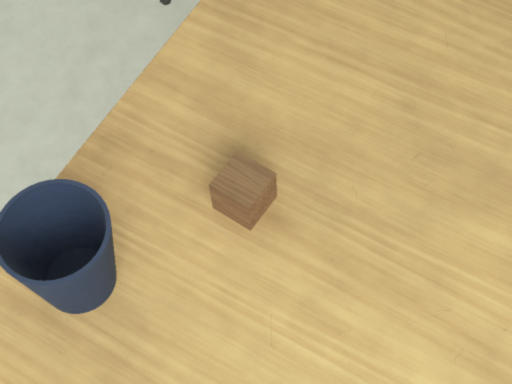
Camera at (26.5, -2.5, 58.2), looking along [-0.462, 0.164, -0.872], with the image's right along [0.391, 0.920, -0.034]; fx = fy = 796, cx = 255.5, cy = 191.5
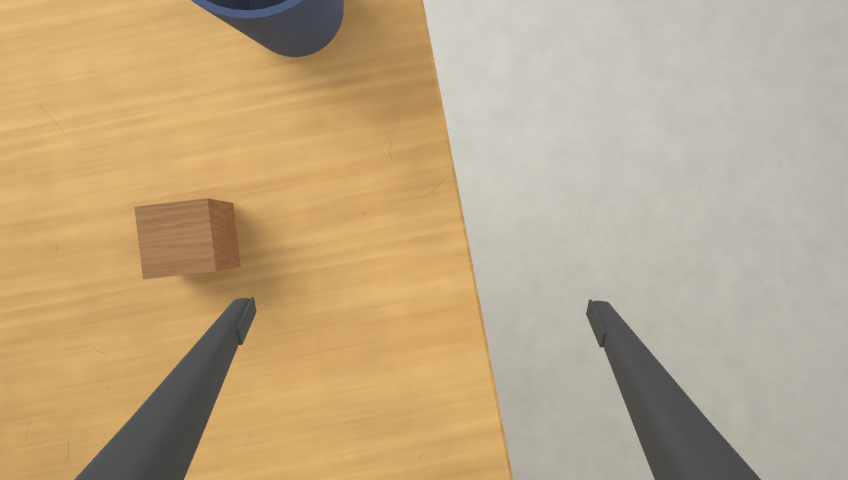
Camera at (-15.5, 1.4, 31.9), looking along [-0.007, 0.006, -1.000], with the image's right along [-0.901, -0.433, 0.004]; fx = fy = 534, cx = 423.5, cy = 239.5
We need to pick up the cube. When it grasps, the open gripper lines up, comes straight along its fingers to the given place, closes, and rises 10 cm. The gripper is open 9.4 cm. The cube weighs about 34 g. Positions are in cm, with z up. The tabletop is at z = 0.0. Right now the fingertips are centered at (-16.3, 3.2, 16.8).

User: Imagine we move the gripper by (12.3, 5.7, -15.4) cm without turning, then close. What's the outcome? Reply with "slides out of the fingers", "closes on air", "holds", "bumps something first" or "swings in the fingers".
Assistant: holds
